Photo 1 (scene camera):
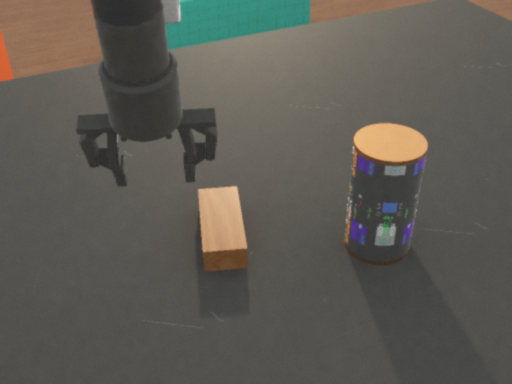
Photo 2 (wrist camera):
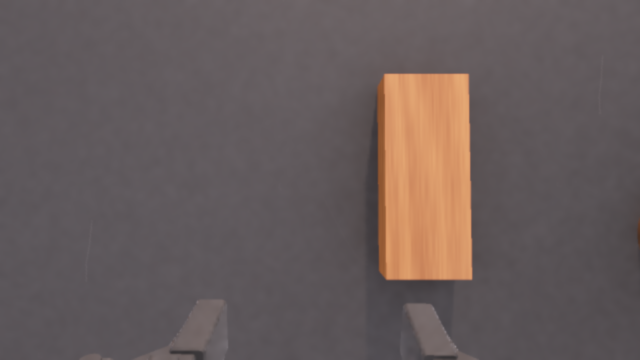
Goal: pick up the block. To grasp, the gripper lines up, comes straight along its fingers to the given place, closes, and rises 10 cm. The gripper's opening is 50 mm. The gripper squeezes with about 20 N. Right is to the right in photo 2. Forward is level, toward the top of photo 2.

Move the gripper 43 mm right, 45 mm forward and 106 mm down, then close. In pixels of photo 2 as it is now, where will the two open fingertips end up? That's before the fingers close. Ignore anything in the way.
[348, 181] and [440, 183]

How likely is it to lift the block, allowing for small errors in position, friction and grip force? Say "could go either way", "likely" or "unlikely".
unlikely
